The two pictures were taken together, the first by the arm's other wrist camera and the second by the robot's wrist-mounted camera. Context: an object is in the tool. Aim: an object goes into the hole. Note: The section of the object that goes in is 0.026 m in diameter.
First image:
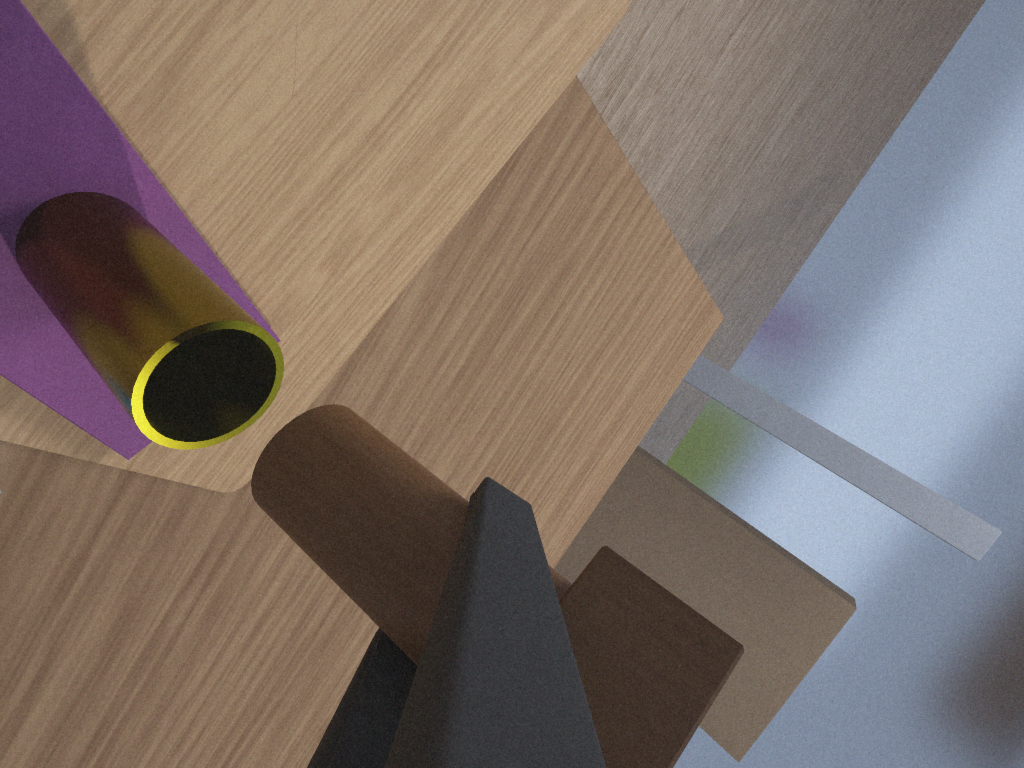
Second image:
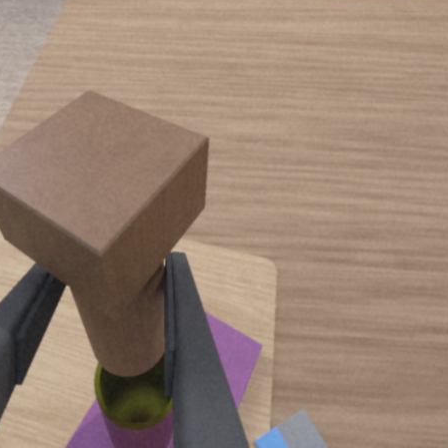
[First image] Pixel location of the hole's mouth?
[214, 387]
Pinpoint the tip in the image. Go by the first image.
[310, 459]
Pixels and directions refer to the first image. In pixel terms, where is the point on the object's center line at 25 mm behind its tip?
[391, 531]
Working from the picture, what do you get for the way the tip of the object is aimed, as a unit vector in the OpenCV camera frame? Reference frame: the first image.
[-0.75, -0.49, 0.45]
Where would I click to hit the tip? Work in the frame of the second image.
[129, 334]
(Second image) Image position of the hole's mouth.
[137, 377]
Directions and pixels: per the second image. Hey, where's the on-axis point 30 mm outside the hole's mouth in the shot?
[135, 349]
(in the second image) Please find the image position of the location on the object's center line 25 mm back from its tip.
[122, 298]
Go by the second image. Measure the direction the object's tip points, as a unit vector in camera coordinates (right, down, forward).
[0.04, 0.75, 0.66]
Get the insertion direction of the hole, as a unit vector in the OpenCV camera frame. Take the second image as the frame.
[-0.01, 0.72, 0.69]
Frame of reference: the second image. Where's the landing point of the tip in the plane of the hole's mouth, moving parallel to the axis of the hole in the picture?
[132, 364]
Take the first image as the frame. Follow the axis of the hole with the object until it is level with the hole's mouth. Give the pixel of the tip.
[236, 381]
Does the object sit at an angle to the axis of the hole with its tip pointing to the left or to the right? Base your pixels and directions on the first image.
left
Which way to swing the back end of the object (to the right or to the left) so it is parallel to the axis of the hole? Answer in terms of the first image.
left
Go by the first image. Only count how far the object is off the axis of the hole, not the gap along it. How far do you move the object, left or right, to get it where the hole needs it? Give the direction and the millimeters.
4.2 mm left
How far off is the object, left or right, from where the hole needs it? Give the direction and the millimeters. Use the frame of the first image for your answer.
4.2 mm right
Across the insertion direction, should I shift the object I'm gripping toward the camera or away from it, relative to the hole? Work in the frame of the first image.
I should shift it toward the camera.
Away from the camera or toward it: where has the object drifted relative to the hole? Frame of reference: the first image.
Away from it
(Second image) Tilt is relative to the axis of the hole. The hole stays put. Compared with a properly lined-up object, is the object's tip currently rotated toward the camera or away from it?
The tip is rotated 3° toward the camera.
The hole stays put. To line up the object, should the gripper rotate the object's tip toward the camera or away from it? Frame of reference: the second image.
Rotate the tip 3° away from the camera.
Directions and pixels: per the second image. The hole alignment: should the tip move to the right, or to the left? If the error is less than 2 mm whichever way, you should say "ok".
ok
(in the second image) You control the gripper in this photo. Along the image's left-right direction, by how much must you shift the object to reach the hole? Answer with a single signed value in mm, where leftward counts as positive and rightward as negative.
-1.5 mm
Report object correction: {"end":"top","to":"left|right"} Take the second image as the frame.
{"end":"top","to":"right"}
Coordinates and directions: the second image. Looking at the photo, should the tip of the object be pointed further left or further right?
It should be pointed further left.
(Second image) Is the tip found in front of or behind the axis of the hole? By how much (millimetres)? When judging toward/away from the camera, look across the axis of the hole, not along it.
4.8 mm behind
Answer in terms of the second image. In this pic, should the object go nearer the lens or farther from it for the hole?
Nearer
